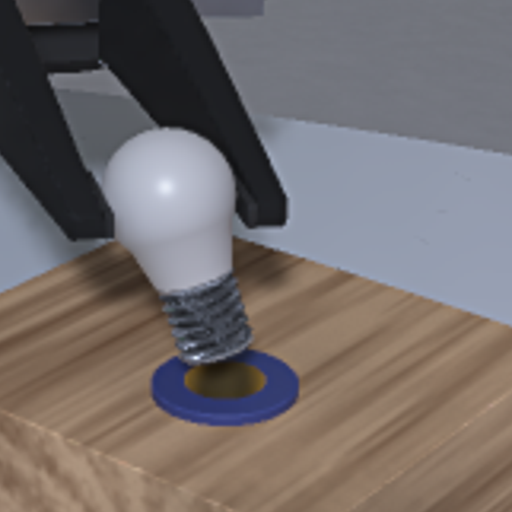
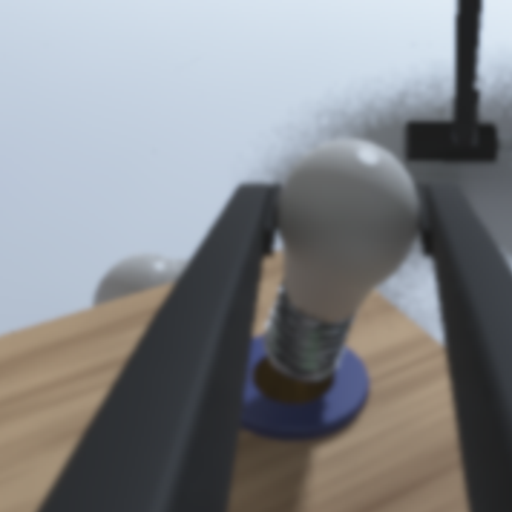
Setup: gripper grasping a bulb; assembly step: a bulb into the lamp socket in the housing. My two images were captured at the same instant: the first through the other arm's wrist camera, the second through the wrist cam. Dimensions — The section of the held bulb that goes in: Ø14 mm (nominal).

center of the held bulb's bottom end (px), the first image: [217, 349]
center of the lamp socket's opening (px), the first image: [224, 379]
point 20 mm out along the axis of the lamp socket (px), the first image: [224, 276]
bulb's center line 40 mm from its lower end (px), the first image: [148, 134]
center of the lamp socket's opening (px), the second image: [293, 375]
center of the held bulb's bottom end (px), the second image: [301, 348]
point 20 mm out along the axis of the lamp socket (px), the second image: [298, 264]
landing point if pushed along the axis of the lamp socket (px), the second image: [299, 379]
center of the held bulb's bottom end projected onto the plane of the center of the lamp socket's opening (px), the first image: [217, 378]

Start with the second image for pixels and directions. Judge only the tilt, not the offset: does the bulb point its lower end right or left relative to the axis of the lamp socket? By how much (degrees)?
left, 13.2°

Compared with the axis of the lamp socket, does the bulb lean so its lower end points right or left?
left

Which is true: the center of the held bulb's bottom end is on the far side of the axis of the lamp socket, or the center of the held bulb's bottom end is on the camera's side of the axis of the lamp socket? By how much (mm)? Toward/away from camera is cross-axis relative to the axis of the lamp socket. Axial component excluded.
camera's side, 1.0 mm

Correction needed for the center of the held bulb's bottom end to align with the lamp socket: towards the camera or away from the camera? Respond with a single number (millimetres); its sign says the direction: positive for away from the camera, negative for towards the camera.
+1.0

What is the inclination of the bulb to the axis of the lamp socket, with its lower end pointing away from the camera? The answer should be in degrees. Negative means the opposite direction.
+13.1

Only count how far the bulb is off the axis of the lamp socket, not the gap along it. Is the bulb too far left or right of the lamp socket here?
right

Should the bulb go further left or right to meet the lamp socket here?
left
